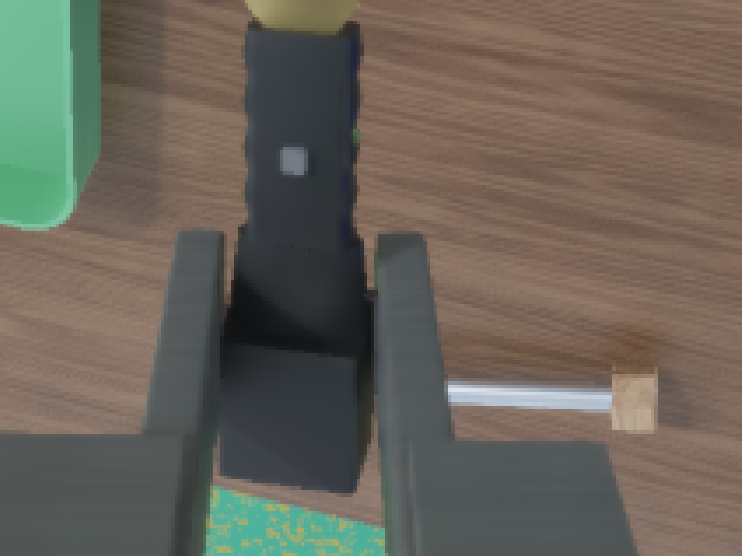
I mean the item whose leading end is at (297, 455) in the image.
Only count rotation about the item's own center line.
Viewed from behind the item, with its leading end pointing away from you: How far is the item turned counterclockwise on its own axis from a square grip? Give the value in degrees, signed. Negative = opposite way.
-12
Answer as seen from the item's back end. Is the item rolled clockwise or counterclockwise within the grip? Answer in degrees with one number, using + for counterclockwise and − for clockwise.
-12
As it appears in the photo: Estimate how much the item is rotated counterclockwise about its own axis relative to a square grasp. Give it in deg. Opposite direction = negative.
-12
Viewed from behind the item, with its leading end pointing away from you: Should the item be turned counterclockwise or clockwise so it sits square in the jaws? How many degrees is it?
12 deg counterclockwise
